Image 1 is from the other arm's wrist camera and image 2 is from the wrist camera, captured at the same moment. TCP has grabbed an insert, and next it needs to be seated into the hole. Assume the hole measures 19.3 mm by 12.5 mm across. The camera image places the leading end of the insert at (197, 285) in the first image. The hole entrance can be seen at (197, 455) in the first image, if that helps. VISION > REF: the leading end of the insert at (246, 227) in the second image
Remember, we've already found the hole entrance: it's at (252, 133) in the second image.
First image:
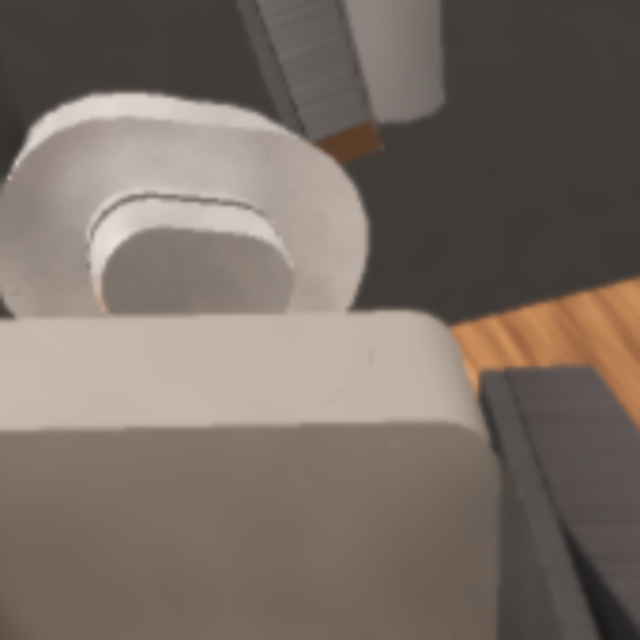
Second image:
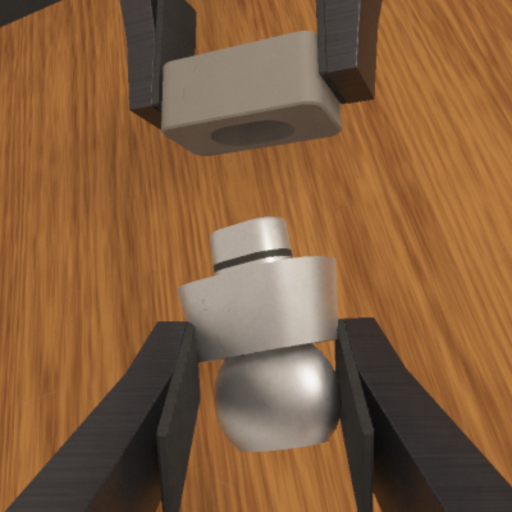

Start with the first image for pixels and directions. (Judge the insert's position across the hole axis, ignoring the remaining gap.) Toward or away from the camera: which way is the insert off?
Toward the camera

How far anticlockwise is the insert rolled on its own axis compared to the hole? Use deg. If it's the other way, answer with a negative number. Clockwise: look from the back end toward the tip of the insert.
10
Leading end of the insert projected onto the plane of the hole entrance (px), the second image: (245, 129)
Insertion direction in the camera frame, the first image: [0.01, 0.22, -0.98]

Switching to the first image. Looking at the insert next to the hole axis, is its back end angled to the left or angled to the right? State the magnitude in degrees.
Left, 8 degrees
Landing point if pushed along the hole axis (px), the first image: (200, 412)
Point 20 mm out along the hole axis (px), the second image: (254, 222)

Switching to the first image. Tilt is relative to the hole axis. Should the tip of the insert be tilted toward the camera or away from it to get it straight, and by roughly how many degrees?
Away from the camera, 3°
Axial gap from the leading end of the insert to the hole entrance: 21.6 mm
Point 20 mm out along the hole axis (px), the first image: (195, 331)
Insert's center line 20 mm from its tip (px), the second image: (263, 327)

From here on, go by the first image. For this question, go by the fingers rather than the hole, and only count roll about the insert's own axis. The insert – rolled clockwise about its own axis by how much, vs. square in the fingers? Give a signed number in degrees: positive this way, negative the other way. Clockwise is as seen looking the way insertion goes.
-30

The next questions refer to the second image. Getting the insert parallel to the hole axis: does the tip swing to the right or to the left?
Right
